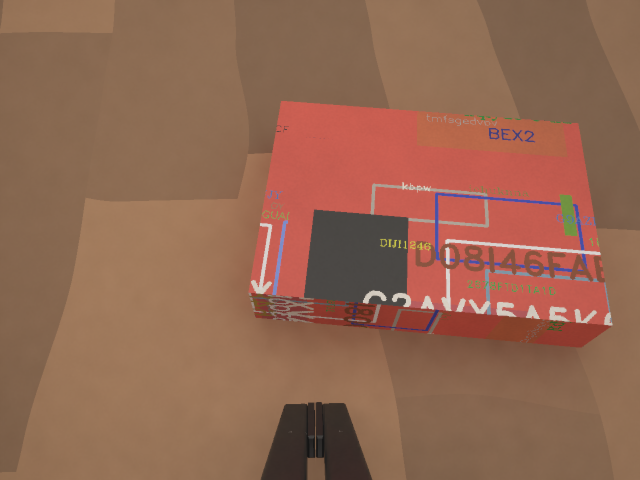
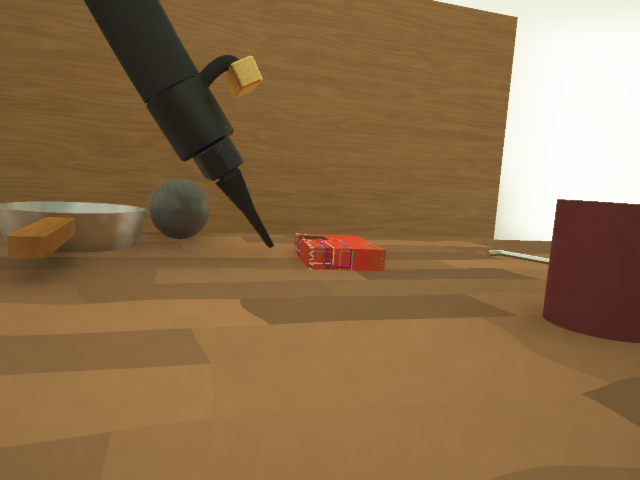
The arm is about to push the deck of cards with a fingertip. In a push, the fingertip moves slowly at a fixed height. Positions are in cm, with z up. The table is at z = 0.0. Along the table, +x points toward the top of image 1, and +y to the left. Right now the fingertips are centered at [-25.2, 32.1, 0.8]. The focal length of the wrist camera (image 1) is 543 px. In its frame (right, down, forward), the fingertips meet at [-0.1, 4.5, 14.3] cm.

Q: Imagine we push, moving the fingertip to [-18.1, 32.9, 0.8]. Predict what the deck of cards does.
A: It slides, and turns clockwise by about 35° (seen from above).
